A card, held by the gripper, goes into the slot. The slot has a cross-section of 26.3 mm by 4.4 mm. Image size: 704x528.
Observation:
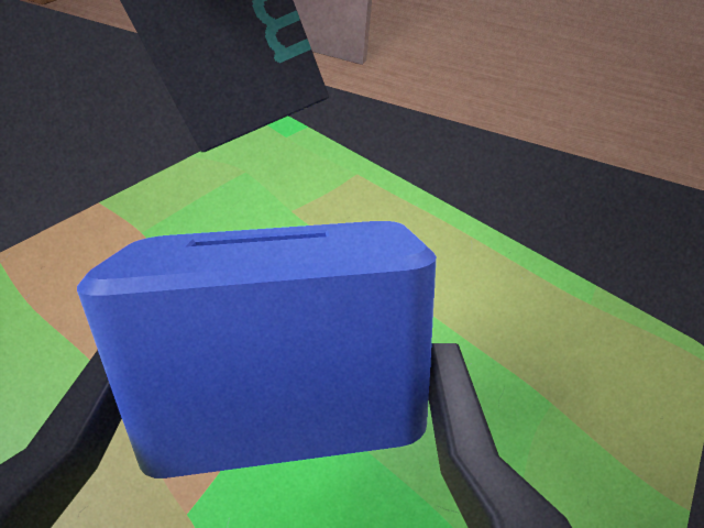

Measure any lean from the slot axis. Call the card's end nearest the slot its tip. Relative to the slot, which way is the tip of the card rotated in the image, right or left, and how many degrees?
Right, 19.3 degrees

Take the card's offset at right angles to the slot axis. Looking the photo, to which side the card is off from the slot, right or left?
Right

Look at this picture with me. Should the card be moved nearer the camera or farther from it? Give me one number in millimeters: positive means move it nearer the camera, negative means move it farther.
-3 mm
